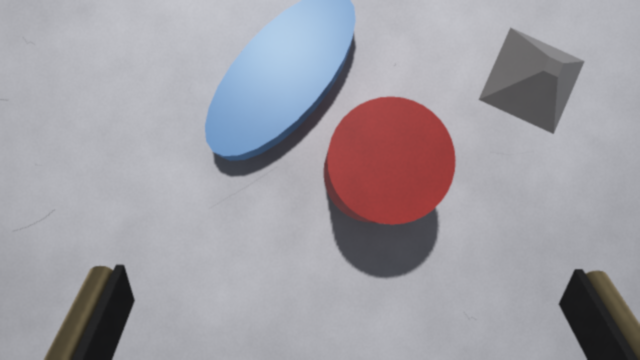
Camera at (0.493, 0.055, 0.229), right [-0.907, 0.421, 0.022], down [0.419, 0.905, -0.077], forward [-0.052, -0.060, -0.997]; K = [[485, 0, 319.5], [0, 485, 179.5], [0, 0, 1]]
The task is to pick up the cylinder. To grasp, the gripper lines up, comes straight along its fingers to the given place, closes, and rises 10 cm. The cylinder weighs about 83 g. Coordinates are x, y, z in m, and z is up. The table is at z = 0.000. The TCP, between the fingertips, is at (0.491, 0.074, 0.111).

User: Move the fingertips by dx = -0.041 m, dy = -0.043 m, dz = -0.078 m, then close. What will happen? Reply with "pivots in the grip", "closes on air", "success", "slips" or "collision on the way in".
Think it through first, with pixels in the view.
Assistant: Open fingertips: (252, 117) and (506, 121)
Their height above the table: 0.032 m
Way in: clear.
The fingers overlap it by 0.032 m from their tips.
Width at the pads: 0.047 m
Once gripped, the pads press on it head-on.
Weight: about 83 g
Center of mass: (381, 167)
The pads can hold that.
Answer: success
